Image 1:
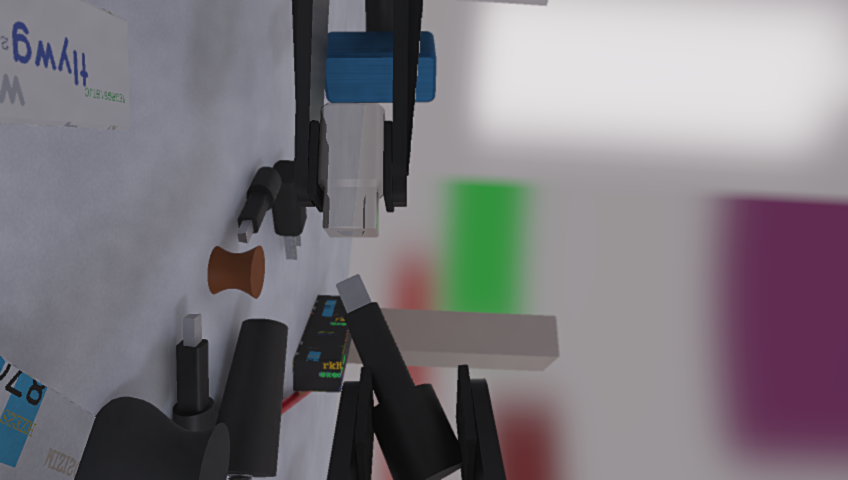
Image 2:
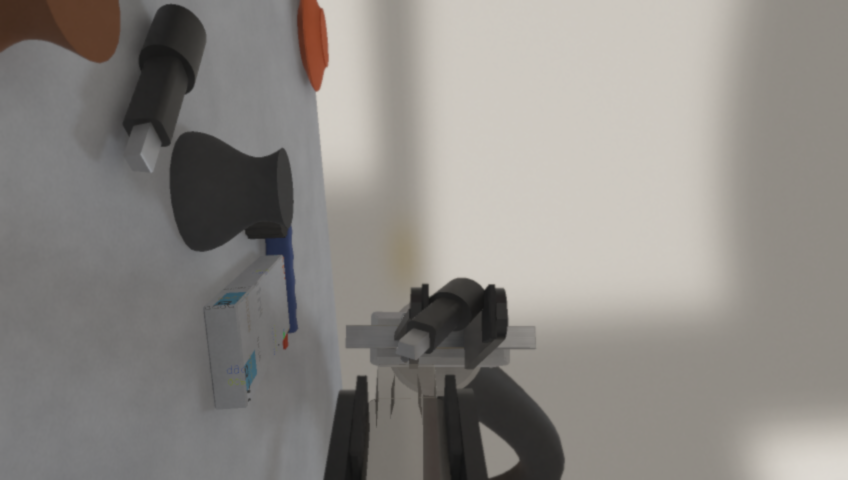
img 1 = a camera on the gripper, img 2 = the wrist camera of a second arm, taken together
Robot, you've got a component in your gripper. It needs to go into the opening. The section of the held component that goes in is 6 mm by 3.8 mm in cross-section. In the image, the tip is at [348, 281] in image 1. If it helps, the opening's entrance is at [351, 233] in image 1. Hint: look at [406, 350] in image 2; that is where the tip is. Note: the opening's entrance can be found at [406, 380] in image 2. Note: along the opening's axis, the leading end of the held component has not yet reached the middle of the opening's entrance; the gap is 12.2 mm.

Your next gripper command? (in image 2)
Tilt the component's tail end 24.1° to the left and 18.9° toward the viewer, pivoting on its tip. Turn it 3.5° clockwise, as seen from its tail end. Move the component 2 mm toward the viewer. Then slide it straight in.
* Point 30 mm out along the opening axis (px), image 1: [348, 360]
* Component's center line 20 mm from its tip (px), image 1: [381, 357]
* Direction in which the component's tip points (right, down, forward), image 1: [-0.42, -0.78, 0.47]
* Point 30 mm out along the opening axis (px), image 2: [406, 298]
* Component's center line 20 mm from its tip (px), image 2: [435, 323]
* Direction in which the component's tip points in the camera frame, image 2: [-0.38, 0.19, -0.90]
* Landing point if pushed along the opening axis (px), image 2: [405, 387]
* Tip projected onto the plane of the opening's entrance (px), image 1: [350, 230]
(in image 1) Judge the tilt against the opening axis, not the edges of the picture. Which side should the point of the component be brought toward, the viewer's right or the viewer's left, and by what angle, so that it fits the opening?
The viewer's right, 21.7°
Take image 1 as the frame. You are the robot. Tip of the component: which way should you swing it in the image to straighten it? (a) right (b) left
a
